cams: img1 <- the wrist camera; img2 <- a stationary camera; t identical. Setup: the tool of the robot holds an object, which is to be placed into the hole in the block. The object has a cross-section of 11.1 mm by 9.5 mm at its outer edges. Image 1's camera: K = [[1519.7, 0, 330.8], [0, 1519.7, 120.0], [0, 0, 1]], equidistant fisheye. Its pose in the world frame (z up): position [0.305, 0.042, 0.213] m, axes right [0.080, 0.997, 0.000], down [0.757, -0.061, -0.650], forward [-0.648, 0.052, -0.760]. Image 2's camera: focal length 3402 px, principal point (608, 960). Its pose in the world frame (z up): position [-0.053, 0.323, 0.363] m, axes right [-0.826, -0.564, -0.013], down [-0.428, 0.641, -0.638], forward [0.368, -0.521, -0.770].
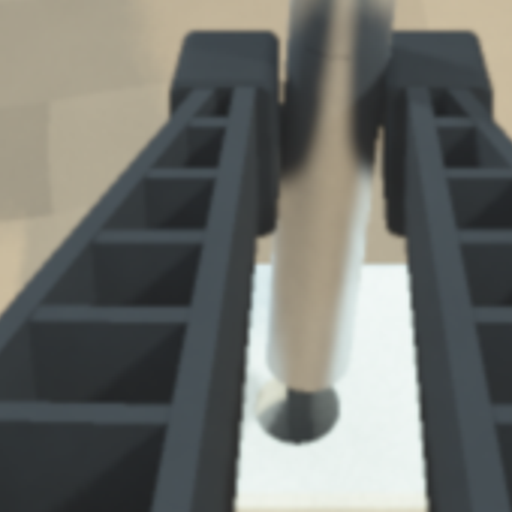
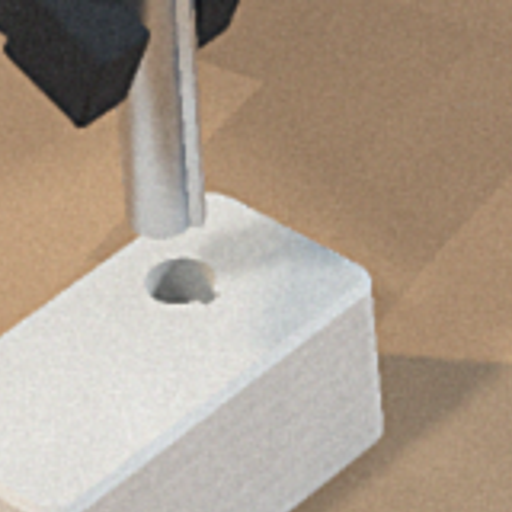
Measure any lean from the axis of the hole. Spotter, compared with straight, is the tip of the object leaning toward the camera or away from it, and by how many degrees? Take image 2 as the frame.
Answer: Away from the camera, 10°

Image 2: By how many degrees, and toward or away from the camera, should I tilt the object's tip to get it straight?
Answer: 10 degrees, toward the camera.

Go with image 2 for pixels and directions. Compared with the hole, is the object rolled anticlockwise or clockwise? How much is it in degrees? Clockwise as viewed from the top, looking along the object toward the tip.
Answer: anticlockwise, 29 deg

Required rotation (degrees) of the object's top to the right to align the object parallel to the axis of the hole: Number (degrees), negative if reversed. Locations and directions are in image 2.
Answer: -3
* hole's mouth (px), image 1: (297, 407)
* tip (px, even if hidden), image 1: (307, 360)
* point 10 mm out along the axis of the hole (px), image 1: (296, 363)
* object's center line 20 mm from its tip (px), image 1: (319, 234)
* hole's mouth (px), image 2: (179, 281)
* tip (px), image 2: (160, 216)
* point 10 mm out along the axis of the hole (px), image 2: (172, 224)
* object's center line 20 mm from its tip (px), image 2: (152, 111)
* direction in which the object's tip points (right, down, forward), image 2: [-0.06, 0.51, 0.86]
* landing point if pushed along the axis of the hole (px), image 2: (169, 283)
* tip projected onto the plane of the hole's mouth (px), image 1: (308, 412)
